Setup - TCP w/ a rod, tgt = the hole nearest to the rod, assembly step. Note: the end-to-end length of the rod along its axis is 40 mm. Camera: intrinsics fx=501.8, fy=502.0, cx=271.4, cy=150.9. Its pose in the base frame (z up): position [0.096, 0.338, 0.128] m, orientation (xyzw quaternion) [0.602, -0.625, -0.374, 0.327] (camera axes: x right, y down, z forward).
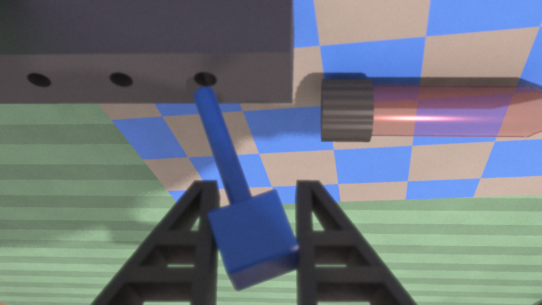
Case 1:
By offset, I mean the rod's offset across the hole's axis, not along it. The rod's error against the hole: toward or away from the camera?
Toward
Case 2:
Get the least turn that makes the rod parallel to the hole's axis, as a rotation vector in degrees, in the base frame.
[-22, 2, 0]
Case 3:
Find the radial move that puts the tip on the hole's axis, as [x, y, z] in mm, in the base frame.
[-0.7, 0.0, 0.0]
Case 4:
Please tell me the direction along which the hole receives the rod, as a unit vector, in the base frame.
[0.00, 0.00, -1.00]
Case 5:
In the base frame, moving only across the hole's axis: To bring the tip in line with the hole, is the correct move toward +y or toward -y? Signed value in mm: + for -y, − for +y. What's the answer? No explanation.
0.0
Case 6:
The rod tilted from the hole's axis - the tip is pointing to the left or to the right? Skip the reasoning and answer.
left
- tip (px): (202, 91)
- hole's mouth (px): (205, 79)
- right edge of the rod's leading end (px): (209, 90)
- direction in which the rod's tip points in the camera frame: [-0.33, -0.82, 0.47]
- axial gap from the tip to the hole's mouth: 3.8 mm
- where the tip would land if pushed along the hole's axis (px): (204, 77)
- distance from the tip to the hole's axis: 0.8 mm
